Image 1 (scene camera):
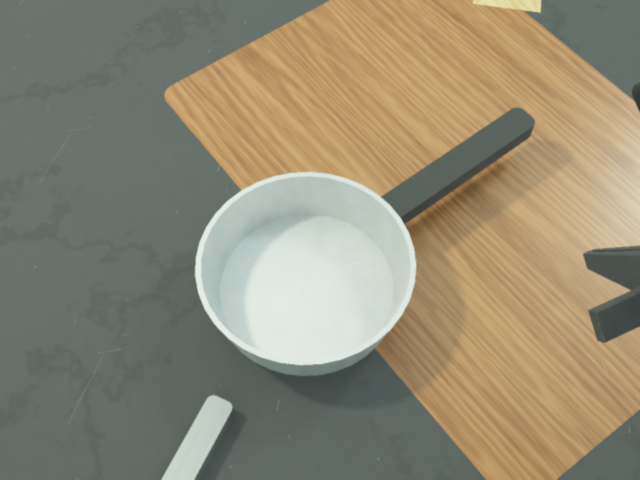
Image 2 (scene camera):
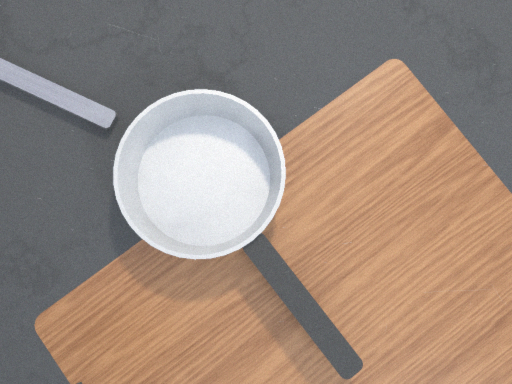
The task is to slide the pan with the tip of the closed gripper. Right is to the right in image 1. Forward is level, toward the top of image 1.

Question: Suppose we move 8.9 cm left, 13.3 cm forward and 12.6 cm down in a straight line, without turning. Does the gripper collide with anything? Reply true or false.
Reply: true
